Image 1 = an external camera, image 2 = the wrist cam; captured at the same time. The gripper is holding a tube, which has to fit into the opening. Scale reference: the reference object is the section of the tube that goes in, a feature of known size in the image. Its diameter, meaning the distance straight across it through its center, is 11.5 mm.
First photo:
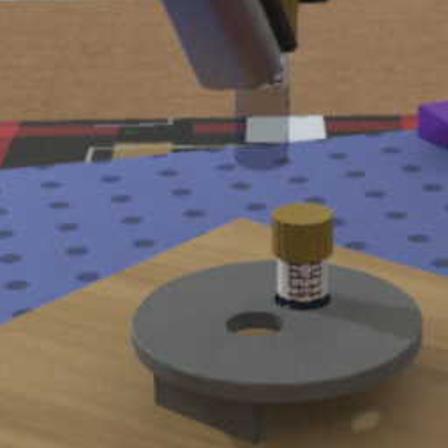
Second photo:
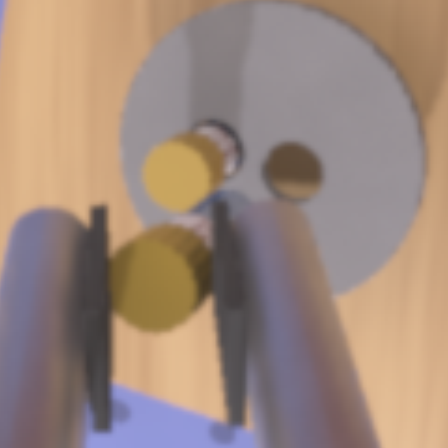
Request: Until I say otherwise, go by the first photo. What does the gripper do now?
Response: Tilt the tube's rear end 3 degrees farther from the camera, pivoting on its tip. Move the tube 2.0 mm left and 1.0 mm farther from the camera. Then guide it straight in.
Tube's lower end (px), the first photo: (261, 162)
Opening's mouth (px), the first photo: (254, 323)
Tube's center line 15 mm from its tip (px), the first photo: (262, 97)
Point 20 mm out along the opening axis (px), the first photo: (253, 243)
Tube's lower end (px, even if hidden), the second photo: (229, 220)
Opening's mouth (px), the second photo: (292, 173)
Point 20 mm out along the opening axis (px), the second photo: (263, 200)
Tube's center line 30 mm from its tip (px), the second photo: (170, 270)
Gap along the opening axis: 39.5 mm
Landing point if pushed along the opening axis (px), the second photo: (291, 163)
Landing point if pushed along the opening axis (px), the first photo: (263, 325)
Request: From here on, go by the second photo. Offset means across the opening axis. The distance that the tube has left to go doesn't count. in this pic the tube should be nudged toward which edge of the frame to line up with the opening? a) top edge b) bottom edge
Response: b
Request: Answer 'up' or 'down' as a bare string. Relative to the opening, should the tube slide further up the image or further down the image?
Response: down
